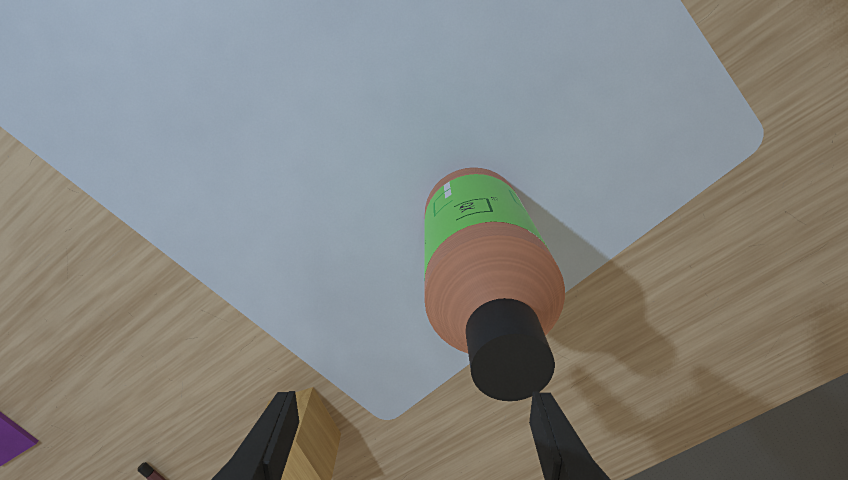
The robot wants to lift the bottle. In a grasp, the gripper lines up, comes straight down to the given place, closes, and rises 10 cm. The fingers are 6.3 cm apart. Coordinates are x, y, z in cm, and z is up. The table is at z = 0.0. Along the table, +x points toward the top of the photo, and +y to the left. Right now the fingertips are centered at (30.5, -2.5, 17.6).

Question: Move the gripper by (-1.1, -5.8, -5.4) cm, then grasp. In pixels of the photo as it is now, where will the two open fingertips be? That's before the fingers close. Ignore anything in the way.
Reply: (485, 326) and (649, 326)

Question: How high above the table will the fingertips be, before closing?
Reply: 12.1 cm

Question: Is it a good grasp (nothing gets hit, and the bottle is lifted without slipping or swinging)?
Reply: No.
